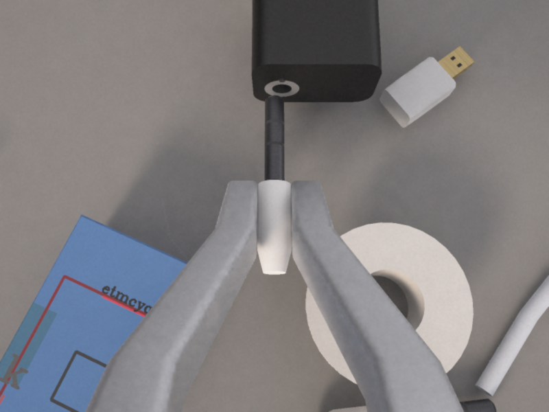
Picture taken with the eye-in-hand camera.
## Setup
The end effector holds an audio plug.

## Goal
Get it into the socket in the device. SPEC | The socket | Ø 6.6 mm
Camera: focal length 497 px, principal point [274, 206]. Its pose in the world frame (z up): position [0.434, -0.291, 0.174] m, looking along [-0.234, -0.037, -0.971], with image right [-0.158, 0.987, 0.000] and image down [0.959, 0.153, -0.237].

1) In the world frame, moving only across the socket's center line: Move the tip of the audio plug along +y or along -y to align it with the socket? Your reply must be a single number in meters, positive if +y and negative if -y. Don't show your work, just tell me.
+0.0024
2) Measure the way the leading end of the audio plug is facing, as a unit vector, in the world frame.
[-0.99, -0.16, -0.03]
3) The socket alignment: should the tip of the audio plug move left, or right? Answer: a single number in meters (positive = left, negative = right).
-0.0024
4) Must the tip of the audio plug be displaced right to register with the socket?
Yes
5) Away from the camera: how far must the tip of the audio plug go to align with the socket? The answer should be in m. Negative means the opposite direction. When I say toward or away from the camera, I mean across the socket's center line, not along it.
-0.0001
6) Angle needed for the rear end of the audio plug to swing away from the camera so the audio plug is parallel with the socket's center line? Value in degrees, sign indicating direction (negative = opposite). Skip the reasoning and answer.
+2
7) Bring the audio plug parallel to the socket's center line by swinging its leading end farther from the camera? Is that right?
No
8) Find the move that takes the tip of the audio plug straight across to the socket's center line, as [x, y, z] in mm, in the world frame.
[-0.4, 2.4, 0.1]
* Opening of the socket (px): [281, 88]
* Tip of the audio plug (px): [274, 98]
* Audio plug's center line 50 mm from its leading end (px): [274, 248]
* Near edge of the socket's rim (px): [281, 84]
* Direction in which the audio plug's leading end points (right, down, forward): [0.00, -0.96, 0.27]
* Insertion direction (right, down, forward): [0.00, -0.97, 0.24]
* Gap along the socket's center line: 0.0034 m
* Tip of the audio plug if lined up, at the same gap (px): [281, 98]
